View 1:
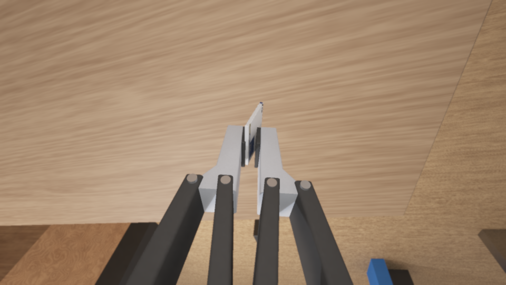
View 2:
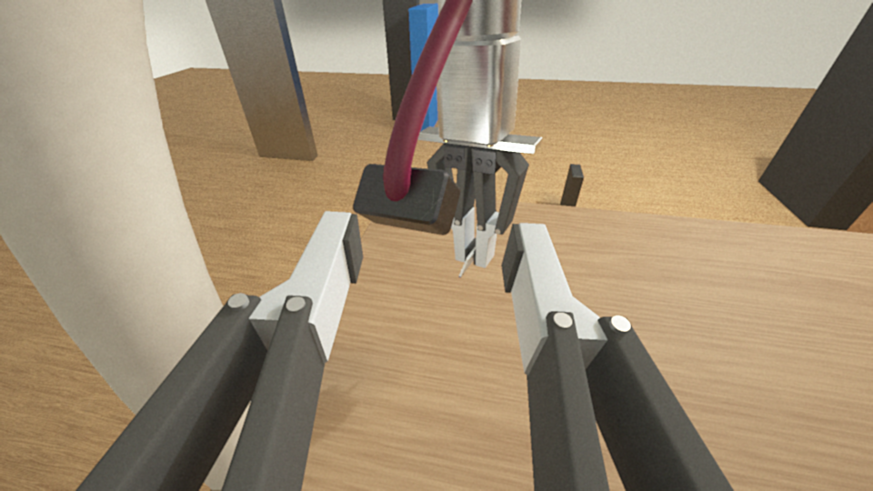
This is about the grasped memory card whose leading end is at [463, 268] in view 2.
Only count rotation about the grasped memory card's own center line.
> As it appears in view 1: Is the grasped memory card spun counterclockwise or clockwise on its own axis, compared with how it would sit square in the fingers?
clockwise
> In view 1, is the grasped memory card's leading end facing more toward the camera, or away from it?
toward
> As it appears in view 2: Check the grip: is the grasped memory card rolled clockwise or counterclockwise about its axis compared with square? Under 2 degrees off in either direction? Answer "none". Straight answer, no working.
clockwise
